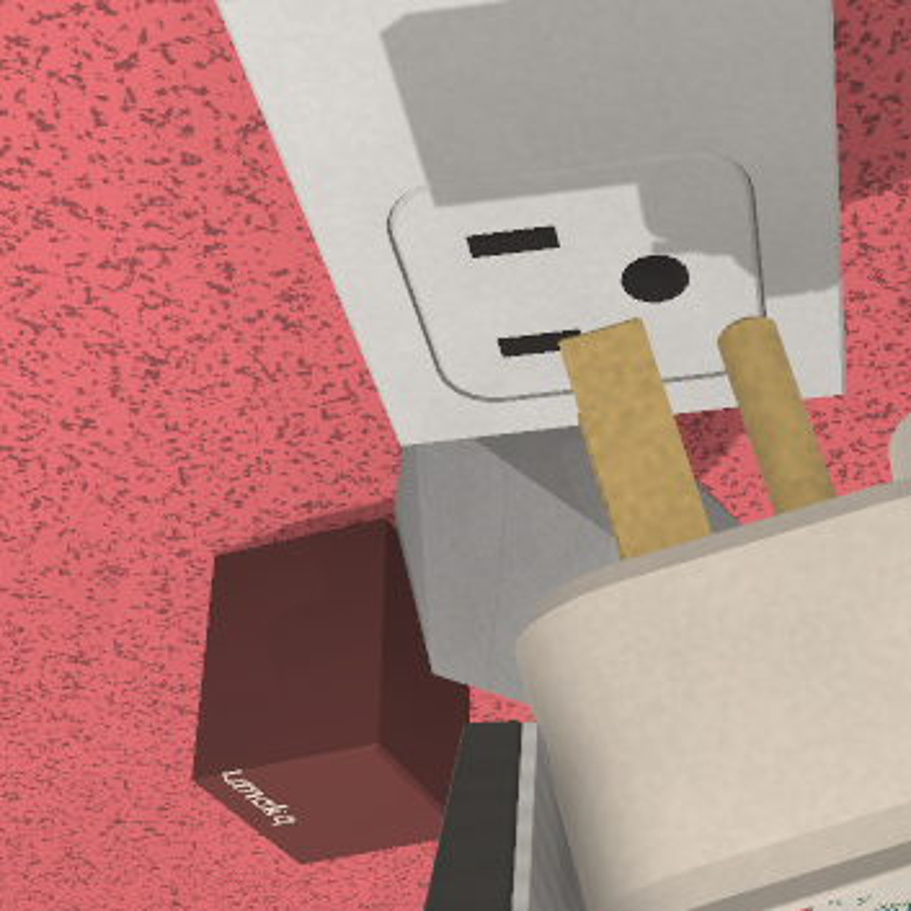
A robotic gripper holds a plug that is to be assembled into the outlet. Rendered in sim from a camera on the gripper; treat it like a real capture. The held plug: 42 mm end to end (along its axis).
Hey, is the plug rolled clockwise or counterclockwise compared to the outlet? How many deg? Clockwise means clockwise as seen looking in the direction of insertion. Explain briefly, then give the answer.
Across its leading end, its midline runs from [569, 380] to [773, 320]
Matched to the outlet, that would run from [569, 381] to [773, 319]
So it's rolled about 1° clockwise
Final answer: 1 degree clockwise
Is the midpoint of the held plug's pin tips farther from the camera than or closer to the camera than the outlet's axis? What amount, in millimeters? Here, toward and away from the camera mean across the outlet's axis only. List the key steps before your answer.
Leading end at [671, 350], outlet at [586, 287]
Gap along the axis ≈ 14.0 mm
Pushed straight in, it lands at [661, 217]
Its miss has a component of 65.6 px closer to the camera
Scale that way ≈ 8.55 px/mm
Offset = 65.6 / 8.55 = 7.7 mm
Final answer: 7.7 mm closer
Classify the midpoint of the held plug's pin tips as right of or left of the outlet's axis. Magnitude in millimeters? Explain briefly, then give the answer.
Leading end at [671, 350], outlet at [586, 287]
Gap along the axis ≈ 14.0 mm
Pushed straight in, it lands at [661, 217]
Its miss has a component of 78.4 px right
Scale that way ≈ 12.04 px/mm
Offset = 78.4 / 12.04 = 6.5 mm
Final answer: 6.5 mm right
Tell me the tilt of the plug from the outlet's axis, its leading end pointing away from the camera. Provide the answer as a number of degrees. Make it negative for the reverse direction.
-14
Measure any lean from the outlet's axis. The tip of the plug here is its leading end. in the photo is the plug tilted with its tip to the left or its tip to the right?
left
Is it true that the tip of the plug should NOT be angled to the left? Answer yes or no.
yes
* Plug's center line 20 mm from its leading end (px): [749, 586]
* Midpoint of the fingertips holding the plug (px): [813, 790]
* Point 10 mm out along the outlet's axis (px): [590, 378]
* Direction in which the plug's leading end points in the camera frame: [-0.29, -0.91, 0.29]
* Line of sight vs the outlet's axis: 47 degrees
